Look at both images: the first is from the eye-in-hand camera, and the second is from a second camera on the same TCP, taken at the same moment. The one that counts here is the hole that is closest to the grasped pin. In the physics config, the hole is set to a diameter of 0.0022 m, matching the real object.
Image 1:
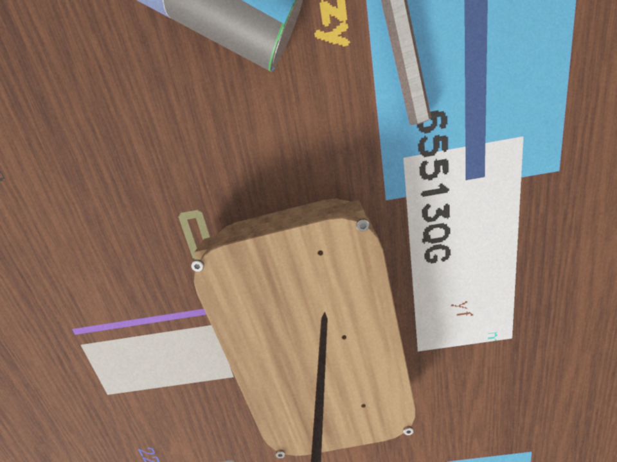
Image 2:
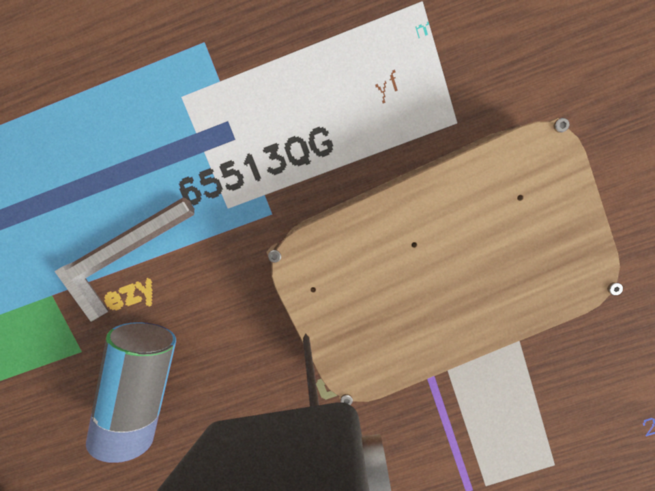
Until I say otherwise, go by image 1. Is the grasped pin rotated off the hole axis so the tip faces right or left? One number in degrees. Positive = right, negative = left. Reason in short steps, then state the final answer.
Tip at (324, 312)
30 mm back along its center line: (318, 417)
If it were straight, that would be at (331, 406)
The difference has a component of 14.2 px left
At about 5.23 px/mm, that's 14.2 / 5.23 = 2.7 mm
Its rear end leans asin(2.7 / 30) = 5° that way, so its tip points right
=> +5
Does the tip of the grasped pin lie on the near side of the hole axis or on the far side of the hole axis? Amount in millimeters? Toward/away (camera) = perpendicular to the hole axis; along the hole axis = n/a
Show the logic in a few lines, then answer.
Image 1: tip at (324, 312), hole at (320, 252)
Image 2: tip at (305, 333), hole at (312, 289)
Let g be the gap along the axis, d the offset away from image 1's camera, and s the offset to the right in image 1
s ≈ -0.1 mm
In image 1 it looks 16.1 mm out along the axis: 0.44 g + 0.9 d = 16.1
In image 2 it looks 11.8 mm out along the axis: 0.31 g - 0.36 d - 0.88 s = 11.8
Solving: g = 37.3 mm, d = -0.4 mm
=> Near side, 0.4 mm
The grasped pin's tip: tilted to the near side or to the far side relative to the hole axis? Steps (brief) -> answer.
If it were straight, the grasped pin would be seen about 36° from end-on
It's seen about 42° from end-on
Its rear end leans 42 - 36 = 6° to the far side, so its tip points to the near side
=> Near side
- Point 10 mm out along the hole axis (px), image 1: (321, 265)
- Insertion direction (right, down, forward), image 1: [0.00, -0.37, 0.93]
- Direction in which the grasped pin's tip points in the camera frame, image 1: [0.08, -0.47, 0.88]
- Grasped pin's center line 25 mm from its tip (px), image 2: (312, 393)
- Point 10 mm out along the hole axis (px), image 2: (311, 298)
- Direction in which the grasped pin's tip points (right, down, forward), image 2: [-0.12, -0.24, 0.96]
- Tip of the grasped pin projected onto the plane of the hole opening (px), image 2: (311, 290)
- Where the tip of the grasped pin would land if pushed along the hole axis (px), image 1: (320, 251)
